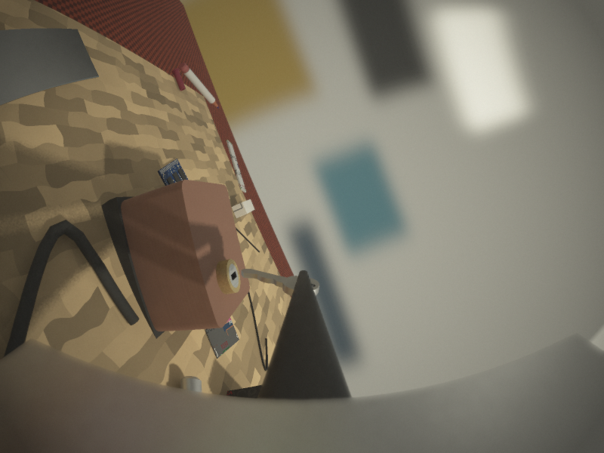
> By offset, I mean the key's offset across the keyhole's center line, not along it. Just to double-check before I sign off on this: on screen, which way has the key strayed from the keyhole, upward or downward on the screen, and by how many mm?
Upward, 1.4 mm
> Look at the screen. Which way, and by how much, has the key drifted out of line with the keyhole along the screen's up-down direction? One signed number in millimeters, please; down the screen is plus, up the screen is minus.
-1.4 mm
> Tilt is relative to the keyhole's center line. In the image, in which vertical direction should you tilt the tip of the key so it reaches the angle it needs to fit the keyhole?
Down
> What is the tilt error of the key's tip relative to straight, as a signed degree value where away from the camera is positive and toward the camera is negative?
+10.4°
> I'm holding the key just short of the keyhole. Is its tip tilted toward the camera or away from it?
Away from the camera.
